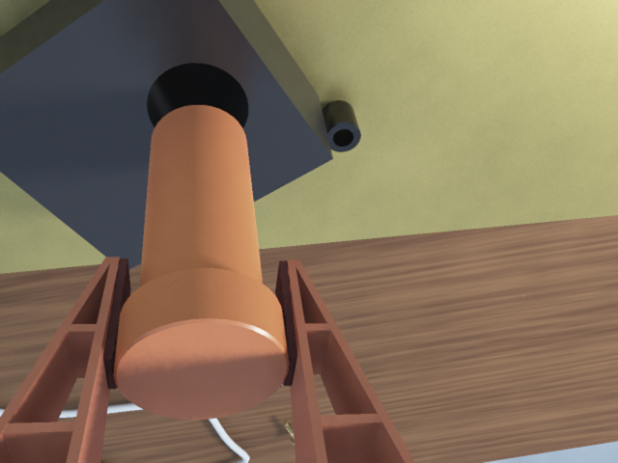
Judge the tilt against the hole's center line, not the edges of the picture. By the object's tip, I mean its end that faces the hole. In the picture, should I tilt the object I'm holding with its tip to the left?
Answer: No
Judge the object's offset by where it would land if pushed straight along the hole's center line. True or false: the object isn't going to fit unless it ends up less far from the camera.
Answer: True
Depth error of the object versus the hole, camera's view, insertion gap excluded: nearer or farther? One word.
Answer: farther
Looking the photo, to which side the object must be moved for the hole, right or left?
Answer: Left
